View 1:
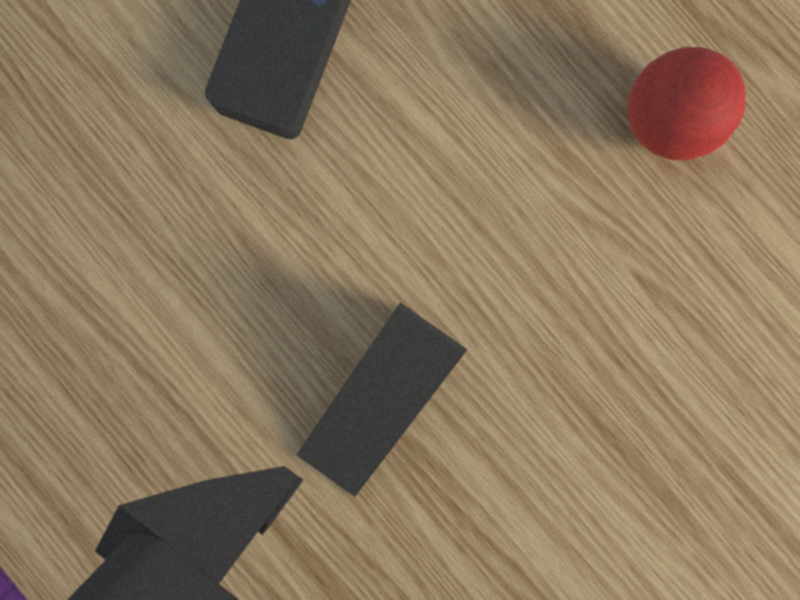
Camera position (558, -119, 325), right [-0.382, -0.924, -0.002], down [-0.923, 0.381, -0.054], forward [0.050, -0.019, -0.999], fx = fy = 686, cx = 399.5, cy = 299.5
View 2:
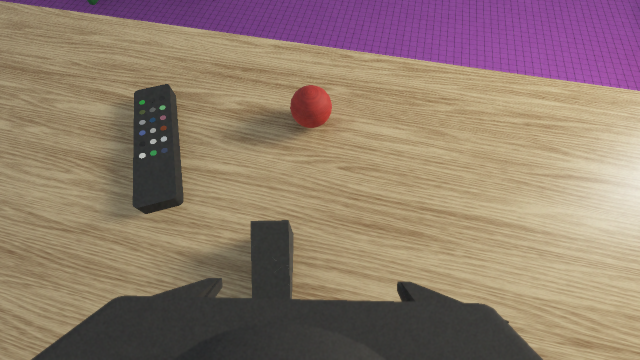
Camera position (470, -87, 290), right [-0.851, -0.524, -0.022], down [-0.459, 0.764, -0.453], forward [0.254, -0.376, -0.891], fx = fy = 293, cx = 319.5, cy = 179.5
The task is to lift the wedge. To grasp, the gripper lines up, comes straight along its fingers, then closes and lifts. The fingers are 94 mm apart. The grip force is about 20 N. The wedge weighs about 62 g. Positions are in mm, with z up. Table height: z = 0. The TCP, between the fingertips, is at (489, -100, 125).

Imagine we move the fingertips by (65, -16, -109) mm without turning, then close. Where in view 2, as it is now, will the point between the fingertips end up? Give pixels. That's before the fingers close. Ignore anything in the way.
(266, 247)

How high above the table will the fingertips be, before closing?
15 mm

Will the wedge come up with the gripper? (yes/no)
yes

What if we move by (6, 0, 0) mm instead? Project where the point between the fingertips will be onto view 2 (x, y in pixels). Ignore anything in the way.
(300, 278)

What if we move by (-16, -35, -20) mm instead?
(361, 252)

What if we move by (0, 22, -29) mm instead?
(291, 324)

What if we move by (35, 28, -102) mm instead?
(263, 307)
